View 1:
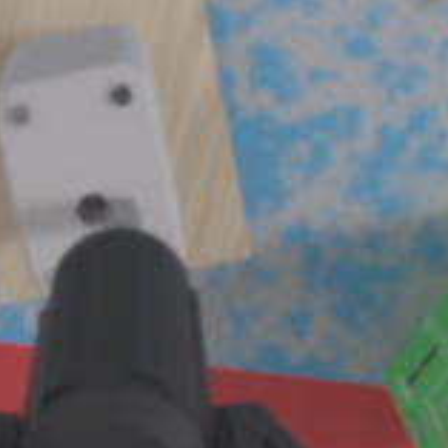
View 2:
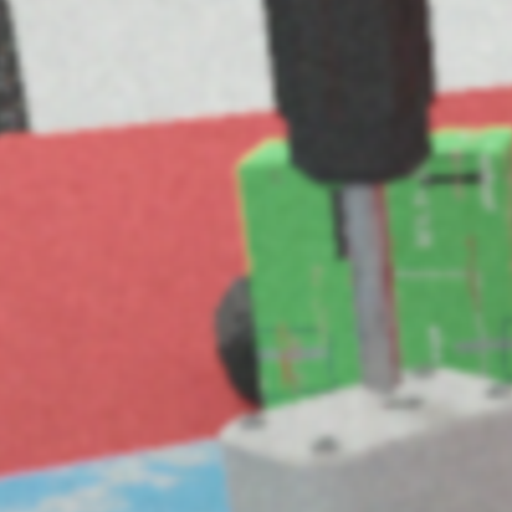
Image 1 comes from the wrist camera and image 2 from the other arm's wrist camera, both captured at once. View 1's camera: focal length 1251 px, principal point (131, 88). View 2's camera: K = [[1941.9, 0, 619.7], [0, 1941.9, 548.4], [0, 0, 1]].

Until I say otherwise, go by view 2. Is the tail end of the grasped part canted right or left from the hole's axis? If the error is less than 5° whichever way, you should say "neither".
neither
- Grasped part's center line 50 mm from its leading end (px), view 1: (119, 332)

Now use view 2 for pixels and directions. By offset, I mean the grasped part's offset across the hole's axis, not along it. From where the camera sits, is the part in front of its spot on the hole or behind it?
behind
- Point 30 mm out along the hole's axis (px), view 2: (381, 210)
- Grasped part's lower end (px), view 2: (383, 387)
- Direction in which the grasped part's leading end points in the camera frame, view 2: [0.05, 0.93, 0.37]
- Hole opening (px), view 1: (93, 210)
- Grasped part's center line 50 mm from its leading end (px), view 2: (352, 61)
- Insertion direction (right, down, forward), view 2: [0.06, 0.93, 0.36]
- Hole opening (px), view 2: (401, 403)
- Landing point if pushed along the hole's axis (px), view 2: (384, 396)
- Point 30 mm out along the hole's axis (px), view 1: (90, 275)
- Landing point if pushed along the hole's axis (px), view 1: (123, 208)
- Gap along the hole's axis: 1.5 mm
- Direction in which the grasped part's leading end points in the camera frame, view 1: [0.00, -0.26, 0.97]
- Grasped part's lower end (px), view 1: (123, 211)
